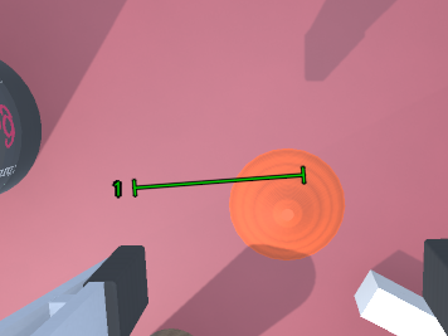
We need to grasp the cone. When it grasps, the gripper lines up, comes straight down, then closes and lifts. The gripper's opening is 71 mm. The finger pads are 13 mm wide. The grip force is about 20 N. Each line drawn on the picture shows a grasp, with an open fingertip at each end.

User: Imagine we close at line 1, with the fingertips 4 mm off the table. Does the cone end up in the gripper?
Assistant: No
